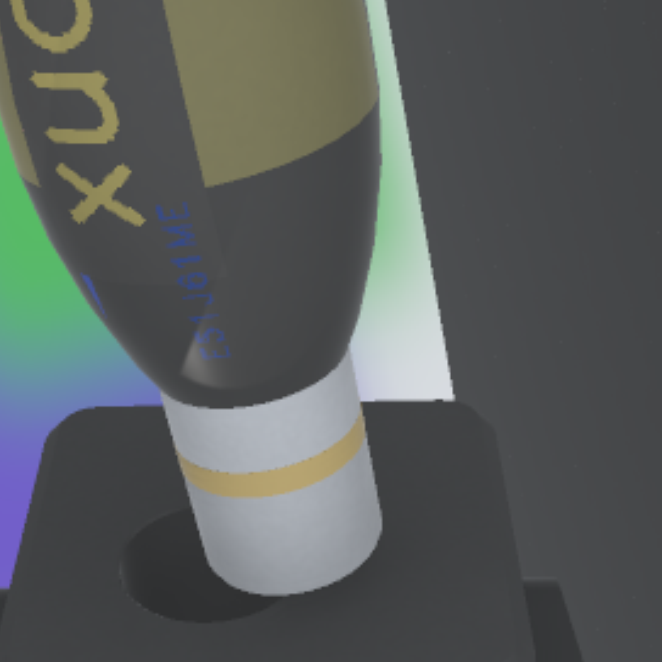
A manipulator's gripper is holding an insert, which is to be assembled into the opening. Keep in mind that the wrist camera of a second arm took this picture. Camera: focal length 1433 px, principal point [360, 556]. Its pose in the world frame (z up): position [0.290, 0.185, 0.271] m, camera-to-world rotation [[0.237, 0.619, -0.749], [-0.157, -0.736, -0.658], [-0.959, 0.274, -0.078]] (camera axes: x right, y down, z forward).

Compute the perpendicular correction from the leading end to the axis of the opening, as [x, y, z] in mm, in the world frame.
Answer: [-1.0, 1.2, 7.2]
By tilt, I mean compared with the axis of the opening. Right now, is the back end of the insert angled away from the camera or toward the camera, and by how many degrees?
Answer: Away from the camera, 3 degrees
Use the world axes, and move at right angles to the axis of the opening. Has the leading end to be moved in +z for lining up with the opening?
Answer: yes
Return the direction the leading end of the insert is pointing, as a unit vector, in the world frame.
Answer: [0.08, -1.00, 0.02]
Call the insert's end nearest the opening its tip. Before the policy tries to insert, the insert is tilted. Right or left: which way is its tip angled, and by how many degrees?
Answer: Right, 9 degrees
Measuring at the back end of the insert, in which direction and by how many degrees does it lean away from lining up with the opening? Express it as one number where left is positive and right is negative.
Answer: +9°
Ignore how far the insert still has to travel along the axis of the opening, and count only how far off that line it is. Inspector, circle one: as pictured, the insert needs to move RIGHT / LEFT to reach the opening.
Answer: Left
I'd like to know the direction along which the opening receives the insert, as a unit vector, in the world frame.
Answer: [0.00, -0.99, 0.16]
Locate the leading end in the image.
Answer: [295, 541]
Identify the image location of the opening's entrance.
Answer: [211, 558]
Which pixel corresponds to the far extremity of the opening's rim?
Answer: [210, 503]
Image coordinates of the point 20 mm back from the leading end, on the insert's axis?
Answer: [248, 341]
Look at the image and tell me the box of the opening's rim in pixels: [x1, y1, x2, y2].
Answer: [119, 503, 303, 620]
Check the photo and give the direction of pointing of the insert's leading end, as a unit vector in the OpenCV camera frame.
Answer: [0.16, 0.79, 0.60]
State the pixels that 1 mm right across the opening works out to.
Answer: 11.4
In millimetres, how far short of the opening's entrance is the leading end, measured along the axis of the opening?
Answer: 1.3 mm
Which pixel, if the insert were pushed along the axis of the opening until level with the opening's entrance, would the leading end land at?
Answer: [295, 552]
